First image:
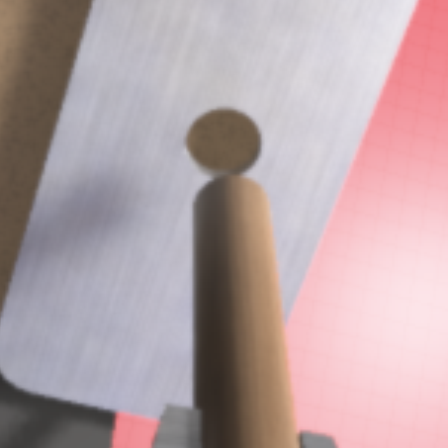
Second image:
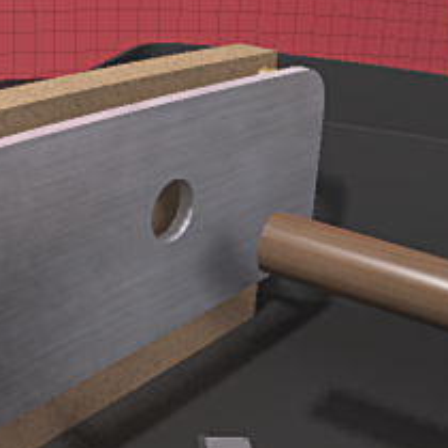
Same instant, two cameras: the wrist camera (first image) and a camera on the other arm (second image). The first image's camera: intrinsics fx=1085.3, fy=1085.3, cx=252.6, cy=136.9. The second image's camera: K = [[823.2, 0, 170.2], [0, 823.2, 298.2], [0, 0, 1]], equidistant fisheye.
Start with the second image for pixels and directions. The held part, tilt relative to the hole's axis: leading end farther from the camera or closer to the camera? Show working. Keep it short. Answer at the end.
If it were straight, the held part would be seen about 62° from end-on
It's seen about 67° from end-on
Its tail end leans 67 - 62 = 5° farther from the camera, so its leading end points closer to the camera
=> Closer
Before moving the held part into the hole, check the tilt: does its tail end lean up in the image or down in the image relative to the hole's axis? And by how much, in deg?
Up, 2°
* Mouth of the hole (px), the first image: (223, 144)
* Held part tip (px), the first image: (231, 208)
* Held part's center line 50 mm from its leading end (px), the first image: (244, 419)
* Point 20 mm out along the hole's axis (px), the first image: (230, 190)
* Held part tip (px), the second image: (272, 241)
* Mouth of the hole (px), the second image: (173, 210)
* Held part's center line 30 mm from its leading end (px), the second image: (413, 285)
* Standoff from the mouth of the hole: 24.7 mm
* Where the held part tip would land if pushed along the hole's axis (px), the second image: (176, 209)
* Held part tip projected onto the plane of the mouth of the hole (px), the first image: (222, 149)
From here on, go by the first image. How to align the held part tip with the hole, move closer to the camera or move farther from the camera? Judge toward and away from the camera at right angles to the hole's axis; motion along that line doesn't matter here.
Closer
